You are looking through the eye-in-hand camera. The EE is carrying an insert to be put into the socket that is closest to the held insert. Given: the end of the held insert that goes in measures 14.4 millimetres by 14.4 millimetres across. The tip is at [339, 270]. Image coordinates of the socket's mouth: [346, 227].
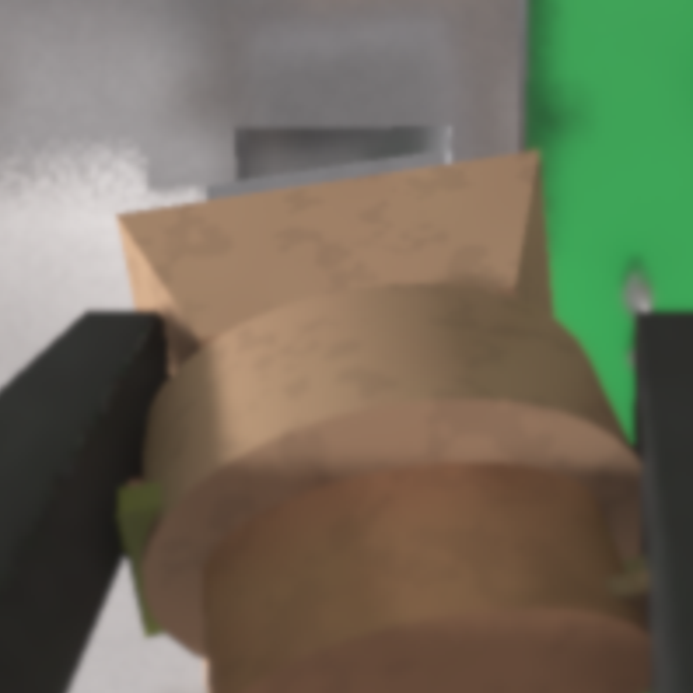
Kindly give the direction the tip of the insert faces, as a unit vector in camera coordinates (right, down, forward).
[-0.21, -0.41, 0.89]
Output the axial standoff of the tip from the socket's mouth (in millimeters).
12.8
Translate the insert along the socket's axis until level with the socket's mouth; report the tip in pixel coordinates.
[346, 199]
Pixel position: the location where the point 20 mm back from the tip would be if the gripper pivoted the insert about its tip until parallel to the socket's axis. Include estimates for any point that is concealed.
[325, 414]
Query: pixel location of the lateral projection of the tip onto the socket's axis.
[339, 301]
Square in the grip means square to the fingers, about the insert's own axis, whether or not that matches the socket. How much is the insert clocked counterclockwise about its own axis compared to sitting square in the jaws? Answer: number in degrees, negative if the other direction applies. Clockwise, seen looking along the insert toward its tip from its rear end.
5
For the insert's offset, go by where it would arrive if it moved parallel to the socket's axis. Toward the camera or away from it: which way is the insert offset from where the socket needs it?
Toward
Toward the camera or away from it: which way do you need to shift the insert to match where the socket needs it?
Away
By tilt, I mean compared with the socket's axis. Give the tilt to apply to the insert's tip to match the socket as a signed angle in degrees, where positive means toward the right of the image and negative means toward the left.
+7°
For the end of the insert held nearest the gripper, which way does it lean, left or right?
right
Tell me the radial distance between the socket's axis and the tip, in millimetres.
2.1
